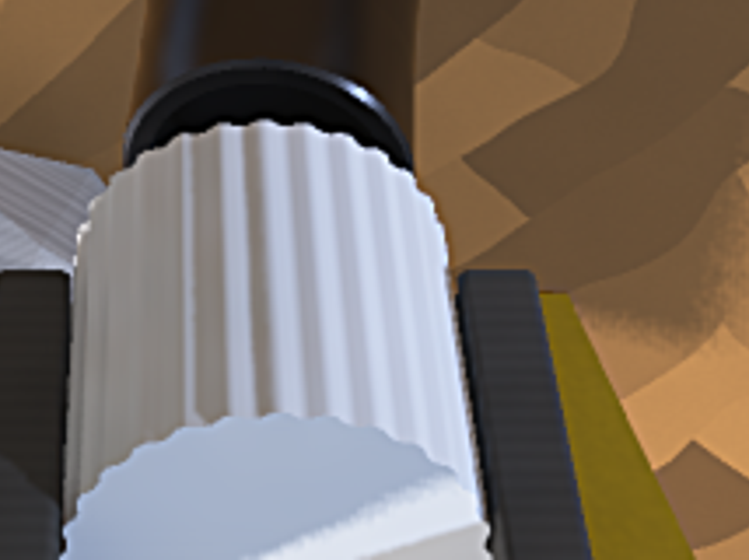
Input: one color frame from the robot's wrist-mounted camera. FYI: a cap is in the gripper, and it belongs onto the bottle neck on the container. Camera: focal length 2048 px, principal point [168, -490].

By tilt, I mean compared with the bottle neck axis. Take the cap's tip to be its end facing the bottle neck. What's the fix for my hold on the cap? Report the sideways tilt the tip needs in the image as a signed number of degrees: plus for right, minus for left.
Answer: 6°

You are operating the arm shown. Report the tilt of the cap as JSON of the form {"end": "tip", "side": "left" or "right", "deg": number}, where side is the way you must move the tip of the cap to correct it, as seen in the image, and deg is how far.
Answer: {"end": "tip", "side": "right", "deg": 6}

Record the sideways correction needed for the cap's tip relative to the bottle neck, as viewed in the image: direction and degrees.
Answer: Right, 6°
